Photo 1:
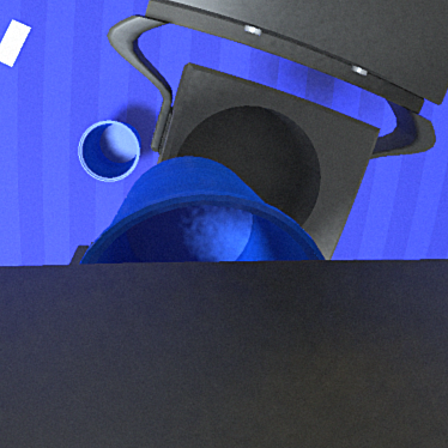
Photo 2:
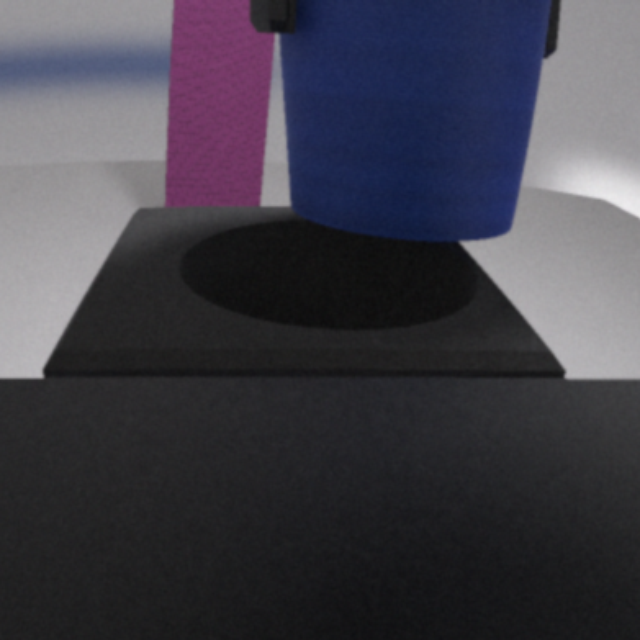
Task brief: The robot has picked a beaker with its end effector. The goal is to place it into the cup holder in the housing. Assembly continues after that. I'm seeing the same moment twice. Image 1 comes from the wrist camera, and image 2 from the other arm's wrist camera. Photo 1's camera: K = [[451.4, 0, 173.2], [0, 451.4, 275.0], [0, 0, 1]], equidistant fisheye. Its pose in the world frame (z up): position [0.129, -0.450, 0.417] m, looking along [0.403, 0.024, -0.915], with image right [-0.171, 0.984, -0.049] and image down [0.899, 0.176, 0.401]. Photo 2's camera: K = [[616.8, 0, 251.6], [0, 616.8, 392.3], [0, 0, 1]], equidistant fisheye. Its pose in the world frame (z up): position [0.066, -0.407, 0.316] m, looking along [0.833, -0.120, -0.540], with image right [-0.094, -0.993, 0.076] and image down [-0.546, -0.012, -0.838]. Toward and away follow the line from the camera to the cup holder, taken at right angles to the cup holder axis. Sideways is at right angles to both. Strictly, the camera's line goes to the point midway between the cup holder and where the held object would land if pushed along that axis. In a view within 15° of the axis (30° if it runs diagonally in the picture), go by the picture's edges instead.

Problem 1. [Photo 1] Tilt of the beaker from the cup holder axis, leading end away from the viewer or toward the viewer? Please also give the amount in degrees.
2 deg toward
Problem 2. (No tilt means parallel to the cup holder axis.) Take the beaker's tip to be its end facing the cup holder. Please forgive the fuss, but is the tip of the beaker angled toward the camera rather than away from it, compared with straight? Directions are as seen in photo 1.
Yes
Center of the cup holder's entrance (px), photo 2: [329, 262]
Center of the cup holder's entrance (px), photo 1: [248, 181]
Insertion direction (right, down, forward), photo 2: [0.00, 0.84, 0.54]
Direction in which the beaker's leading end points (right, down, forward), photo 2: [0.00, 0.86, 0.51]
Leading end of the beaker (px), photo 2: [401, 208]
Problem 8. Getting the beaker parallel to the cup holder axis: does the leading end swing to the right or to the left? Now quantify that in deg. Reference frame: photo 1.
1 deg left
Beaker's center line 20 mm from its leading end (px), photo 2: [409, 97]
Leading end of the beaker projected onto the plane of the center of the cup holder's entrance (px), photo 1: [187, 217]
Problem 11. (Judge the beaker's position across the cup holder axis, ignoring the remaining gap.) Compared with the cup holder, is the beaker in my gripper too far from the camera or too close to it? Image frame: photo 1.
It's too far from the camera.
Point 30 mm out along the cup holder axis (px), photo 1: [271, 210]
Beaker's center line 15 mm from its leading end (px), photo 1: [191, 241]
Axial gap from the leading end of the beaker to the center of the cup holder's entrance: 5 mm
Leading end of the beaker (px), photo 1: [188, 222]
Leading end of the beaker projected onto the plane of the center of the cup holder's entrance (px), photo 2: [399, 234]
